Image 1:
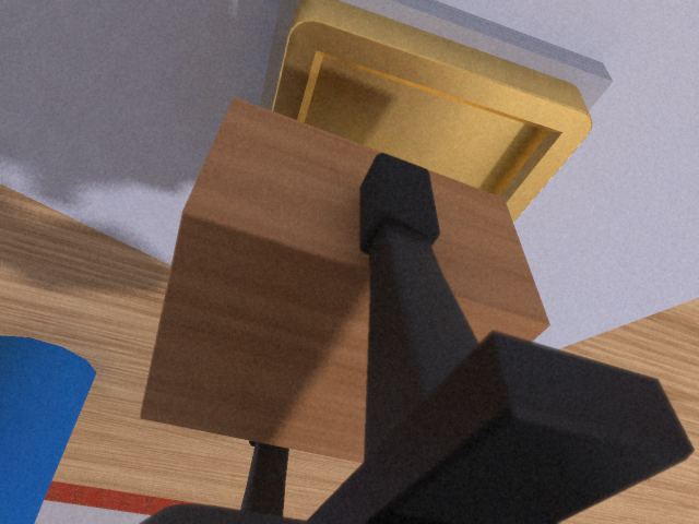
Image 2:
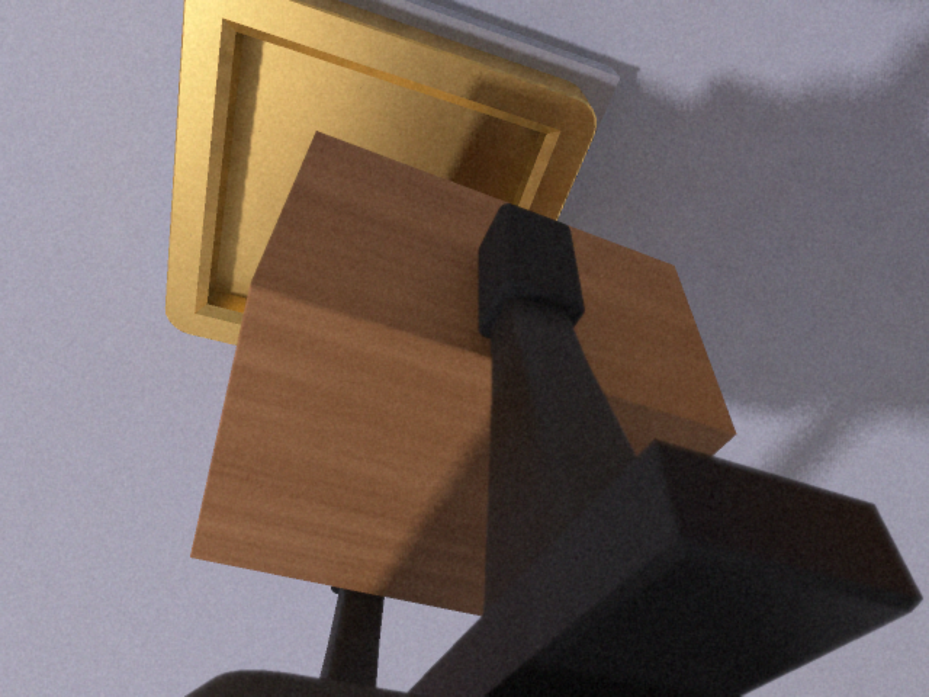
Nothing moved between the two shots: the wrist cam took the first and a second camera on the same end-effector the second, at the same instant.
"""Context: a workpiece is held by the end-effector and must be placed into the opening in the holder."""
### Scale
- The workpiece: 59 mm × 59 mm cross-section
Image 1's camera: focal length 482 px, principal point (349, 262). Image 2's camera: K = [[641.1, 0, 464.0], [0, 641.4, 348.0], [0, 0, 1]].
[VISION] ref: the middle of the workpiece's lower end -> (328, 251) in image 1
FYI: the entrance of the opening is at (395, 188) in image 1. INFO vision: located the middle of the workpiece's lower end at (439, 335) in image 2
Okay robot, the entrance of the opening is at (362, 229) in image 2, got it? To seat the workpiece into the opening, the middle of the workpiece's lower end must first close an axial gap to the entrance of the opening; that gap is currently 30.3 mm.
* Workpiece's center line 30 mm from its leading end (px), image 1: (319, 354)
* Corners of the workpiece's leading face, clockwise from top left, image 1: (234, 96), (504, 197), (387, 349), (184, 295)
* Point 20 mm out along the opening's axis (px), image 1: (396, 240)
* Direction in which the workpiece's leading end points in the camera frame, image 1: [0.02, -0.68, 0.73]
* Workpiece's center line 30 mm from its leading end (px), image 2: (430, 473)
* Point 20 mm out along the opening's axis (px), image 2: (350, 276)
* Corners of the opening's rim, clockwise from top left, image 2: (232, 33), (547, 137), (455, 370), (204, 308)
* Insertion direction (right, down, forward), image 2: [-0.01, -0.58, 0.81]
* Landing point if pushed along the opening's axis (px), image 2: (442, 256)
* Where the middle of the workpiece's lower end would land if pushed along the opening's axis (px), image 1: (337, 169)
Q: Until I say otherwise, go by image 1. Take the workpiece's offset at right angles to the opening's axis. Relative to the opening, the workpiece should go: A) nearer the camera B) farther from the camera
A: B
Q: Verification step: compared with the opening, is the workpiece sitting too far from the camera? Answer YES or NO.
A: NO
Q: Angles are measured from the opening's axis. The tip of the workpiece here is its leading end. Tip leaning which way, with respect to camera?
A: Away from the camera.
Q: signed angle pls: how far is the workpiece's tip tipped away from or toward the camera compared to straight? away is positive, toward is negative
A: +7°
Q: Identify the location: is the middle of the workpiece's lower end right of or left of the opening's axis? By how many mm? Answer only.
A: Left, 17 mm
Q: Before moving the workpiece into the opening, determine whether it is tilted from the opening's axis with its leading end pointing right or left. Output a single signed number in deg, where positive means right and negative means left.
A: -2
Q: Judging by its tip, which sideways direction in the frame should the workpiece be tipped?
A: Right
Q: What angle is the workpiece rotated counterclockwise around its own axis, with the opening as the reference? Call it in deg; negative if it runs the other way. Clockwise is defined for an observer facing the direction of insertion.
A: -4
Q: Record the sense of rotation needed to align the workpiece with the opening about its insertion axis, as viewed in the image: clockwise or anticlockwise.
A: anticlockwise
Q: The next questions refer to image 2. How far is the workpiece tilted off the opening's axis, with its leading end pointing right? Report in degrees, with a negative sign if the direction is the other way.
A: 1
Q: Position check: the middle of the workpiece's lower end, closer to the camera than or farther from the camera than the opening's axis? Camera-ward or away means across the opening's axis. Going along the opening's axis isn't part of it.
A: Farther
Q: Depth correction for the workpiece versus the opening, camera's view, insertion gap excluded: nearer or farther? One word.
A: nearer
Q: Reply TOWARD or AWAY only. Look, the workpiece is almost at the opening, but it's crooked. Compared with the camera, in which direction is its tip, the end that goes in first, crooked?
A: TOWARD
